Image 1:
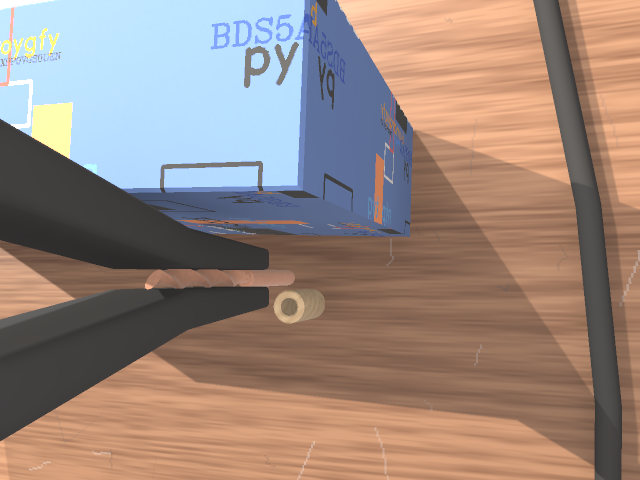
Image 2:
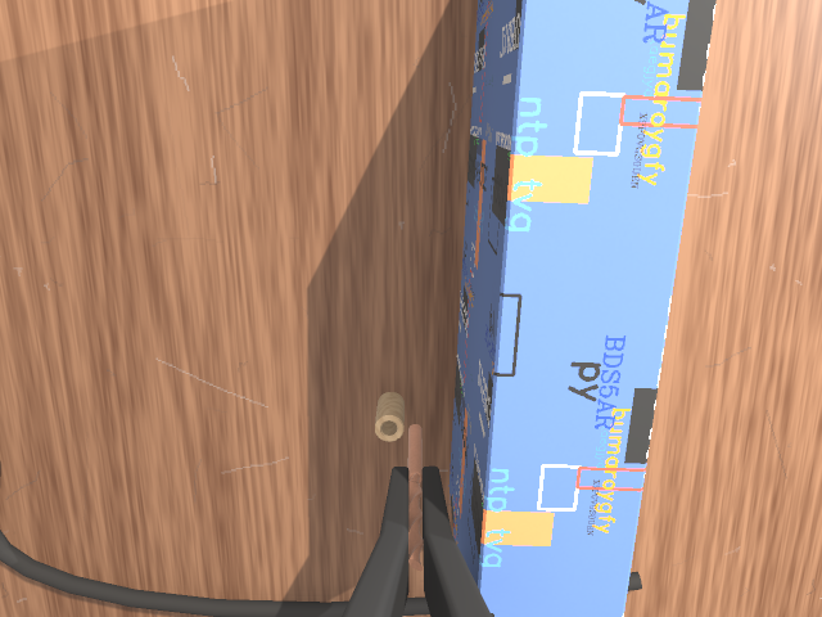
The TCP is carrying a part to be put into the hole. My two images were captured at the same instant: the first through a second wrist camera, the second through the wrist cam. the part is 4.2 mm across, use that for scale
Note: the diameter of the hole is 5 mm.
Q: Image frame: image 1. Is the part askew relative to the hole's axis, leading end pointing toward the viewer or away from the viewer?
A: Away

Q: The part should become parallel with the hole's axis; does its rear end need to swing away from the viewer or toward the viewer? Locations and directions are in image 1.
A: Away

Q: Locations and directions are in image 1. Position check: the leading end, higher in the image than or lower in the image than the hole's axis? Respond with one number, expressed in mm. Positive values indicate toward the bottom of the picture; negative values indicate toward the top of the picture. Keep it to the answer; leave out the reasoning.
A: -8.1

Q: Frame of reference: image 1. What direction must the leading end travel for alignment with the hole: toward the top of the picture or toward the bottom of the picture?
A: Down

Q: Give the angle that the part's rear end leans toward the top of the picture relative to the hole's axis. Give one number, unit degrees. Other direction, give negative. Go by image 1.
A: 0

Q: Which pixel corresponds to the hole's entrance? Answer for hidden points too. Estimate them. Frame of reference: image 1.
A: (288, 306)

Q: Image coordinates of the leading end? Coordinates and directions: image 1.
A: (288, 277)

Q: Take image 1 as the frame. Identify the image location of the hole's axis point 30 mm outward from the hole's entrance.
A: (237, 314)

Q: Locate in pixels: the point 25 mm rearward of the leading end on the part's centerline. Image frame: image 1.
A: (251, 278)

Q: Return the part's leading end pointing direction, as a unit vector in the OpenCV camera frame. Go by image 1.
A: [0.29, 0.06, 0.96]

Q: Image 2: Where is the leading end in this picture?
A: (415, 429)

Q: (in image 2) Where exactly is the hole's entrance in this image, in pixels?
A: (389, 429)

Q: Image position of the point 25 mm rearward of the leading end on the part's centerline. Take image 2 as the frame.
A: (415, 472)

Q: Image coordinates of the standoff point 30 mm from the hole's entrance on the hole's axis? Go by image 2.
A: (385, 478)

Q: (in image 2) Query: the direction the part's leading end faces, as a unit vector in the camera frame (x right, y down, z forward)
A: [0.00, -0.32, 0.95]

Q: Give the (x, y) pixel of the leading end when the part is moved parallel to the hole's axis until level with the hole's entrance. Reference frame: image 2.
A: (415, 429)

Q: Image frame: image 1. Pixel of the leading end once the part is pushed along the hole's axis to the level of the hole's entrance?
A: (288, 277)
